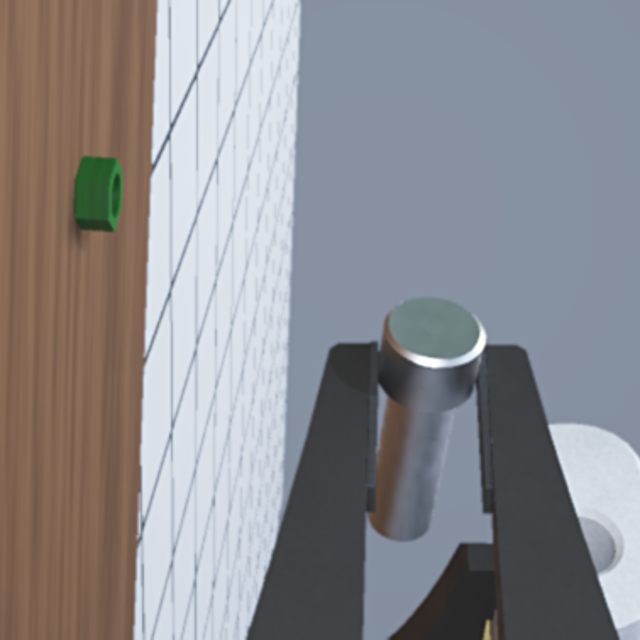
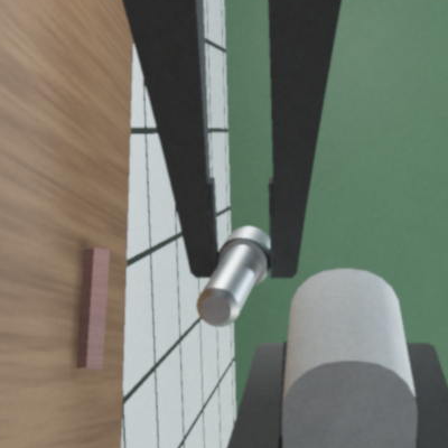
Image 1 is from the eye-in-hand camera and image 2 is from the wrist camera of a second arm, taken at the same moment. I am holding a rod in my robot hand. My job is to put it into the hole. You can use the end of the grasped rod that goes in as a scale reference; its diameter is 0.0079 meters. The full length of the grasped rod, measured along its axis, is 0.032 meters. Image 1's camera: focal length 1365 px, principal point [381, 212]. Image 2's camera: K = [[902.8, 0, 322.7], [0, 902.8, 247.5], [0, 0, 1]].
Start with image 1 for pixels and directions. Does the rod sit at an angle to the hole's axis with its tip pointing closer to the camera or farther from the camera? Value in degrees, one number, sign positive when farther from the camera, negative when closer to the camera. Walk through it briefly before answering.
Tip at [398, 522]
30 mm back along its center line: [432, 341]
If it were straight, that would be at [400, 349]
The difference has a component of 12.3 px farther from the camera
At about 6.63 px/mm, that's 12.3 / 6.63 = 1.9 mm
Its back end leans asin(1.9 / 30) = 4° that way, so its tip points closer to the camera
Answer: -4

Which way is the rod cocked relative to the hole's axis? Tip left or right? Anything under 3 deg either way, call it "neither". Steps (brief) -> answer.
Tip at [398, 522]
30 mm back along its center line: [432, 341]
If it were straight, that would be at [400, 349]
The difference has a component of 29.6 px right
At about 9.21 px/mm, that's 29.6 / 9.21 = 3.2 mm
Its back end leans asin(3.2 / 30) = 6° that way, so its tip points left
Answer: Left

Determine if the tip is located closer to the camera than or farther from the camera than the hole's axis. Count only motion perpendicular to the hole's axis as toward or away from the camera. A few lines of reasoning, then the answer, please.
Image 1: tip at [398, 522], hole at [579, 541]
Image 2: tip at [216, 309], hole at [343, 332]
Let g be the gap along the axis, d the offset away from image 1's camera, and s the offset to the right in image 1
s ≈ -22.4 mm
In image 1 it looks -1.8 mm out along the axis: 0.61 g + 0.79 d + 0.08 s = -1.8
In image 2 it looks 4.9 mm out along the axis: 0.46 g - 0.88 d + 0.06 s = 4.9
Solving: g = 5.5 mm, d = -4.2 mm
Answer: Closer

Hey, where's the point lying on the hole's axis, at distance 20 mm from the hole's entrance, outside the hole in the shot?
[595, 435]

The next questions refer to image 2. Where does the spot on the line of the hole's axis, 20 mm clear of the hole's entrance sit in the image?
[341, 284]

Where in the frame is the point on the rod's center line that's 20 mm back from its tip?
[238, 270]

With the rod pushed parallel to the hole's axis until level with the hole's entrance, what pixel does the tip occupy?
[212, 323]

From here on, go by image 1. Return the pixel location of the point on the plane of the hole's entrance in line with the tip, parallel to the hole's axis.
[398, 549]

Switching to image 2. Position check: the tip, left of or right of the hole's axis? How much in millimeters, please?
22.8 mm left
